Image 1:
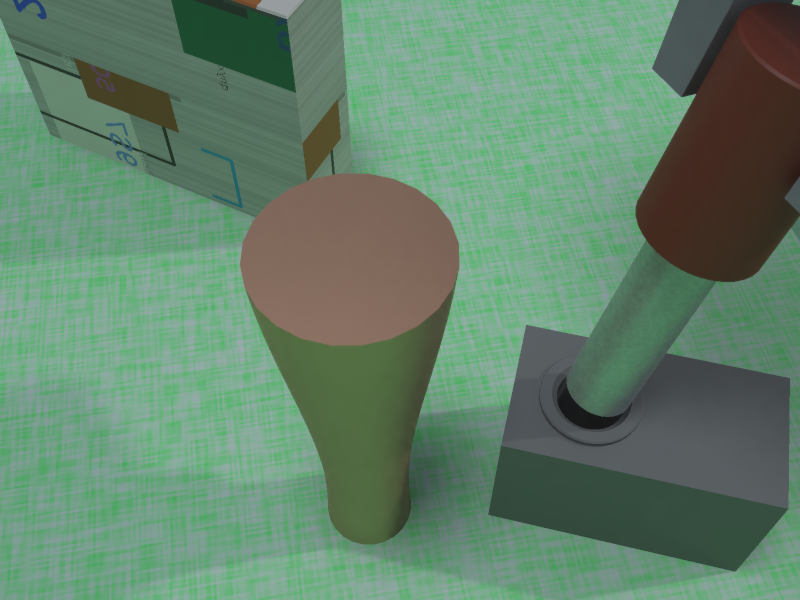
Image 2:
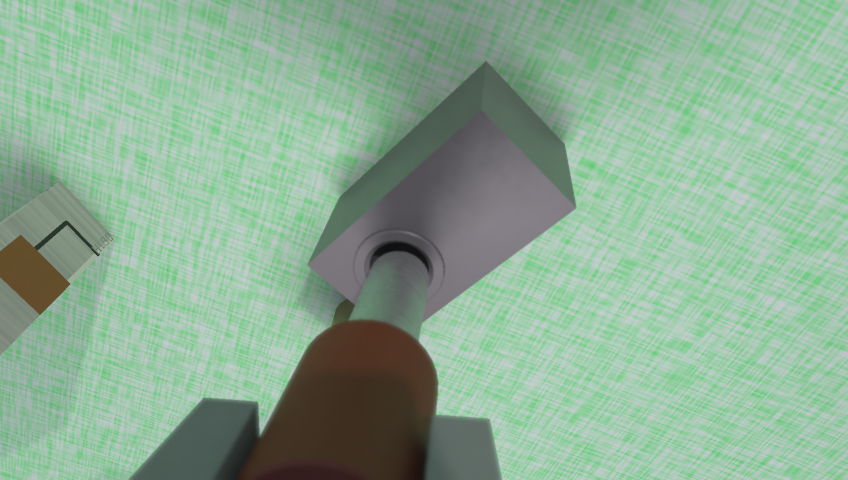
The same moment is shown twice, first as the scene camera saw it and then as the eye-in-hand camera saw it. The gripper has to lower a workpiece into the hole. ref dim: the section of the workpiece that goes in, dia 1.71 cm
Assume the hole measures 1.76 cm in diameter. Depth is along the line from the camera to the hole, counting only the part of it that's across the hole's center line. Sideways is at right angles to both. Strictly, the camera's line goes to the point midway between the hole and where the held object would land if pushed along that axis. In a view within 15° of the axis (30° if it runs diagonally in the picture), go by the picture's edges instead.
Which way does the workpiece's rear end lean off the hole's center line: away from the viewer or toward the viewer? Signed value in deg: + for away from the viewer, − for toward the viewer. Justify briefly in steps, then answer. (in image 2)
If it were straight, the workpiece would be seen about 35° from end-on
It's seen about 22° from end-on
Its rear end leans 35 - 22 = 13° toward the viewer, so its tip points away from the viewer
Answer: -13
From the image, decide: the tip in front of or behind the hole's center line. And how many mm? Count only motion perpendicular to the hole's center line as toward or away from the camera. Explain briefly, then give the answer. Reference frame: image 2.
Image 2: tip at (399, 278), hole at (398, 270)
Image 1: tip at (597, 389), hole at (591, 396)
Let g be the gap along the axis, d the offset away from image 2's camera, and s the offset to the right in image 2
s ≈ 0.8 mm
In image 2 it looks 2.1 mm out along the axis: 0.57 g + 0.82 d = 2.1
In image 1 it looks 2.1 mm out along the axis: 0.52 g - 0.55 d - 0.65 s = 2.1
Solving: g = 4.5 mm, d = -0.5 mm
Answer: In front, 0.5 mm
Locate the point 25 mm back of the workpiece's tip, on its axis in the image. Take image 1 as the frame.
(636, 329)
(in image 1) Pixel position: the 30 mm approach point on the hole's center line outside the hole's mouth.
(613, 331)
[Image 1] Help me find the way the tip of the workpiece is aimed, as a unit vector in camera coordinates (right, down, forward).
[-0.22, 0.63, 0.74]
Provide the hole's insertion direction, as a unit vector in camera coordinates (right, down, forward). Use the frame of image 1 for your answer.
[-0.01, 0.58, 0.82]
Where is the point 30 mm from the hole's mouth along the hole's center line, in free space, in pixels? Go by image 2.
(381, 336)
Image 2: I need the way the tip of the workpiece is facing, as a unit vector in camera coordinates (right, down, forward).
[0.07, -0.31, 0.95]
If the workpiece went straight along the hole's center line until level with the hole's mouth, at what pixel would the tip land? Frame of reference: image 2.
(401, 270)
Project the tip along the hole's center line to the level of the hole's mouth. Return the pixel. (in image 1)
(594, 398)
